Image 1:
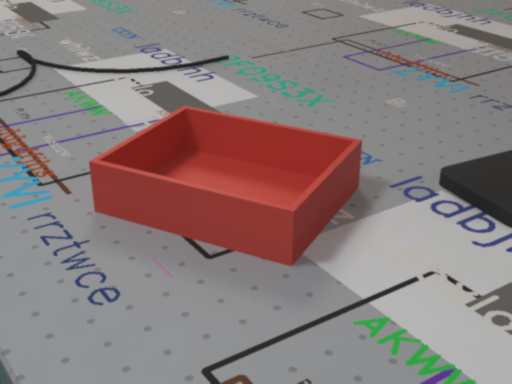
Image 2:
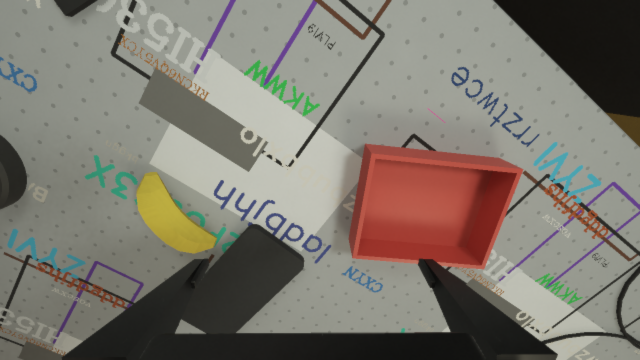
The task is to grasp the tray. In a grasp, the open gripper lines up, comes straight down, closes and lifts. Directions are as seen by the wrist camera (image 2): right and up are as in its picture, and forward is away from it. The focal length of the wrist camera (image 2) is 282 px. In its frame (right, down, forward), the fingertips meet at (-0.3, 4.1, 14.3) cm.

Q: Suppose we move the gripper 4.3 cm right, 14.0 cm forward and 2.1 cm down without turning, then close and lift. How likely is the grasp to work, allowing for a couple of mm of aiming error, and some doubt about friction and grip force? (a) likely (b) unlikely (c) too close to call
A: a

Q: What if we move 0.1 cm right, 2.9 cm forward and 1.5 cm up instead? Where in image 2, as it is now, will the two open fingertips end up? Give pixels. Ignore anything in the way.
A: (230, 223) and (404, 224)

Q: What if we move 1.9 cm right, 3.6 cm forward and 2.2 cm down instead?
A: (261, 279) and (428, 279)

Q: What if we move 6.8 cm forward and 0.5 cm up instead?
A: (245, 227) and (386, 228)

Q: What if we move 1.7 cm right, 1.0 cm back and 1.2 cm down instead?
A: (236, 294) and (461, 293)
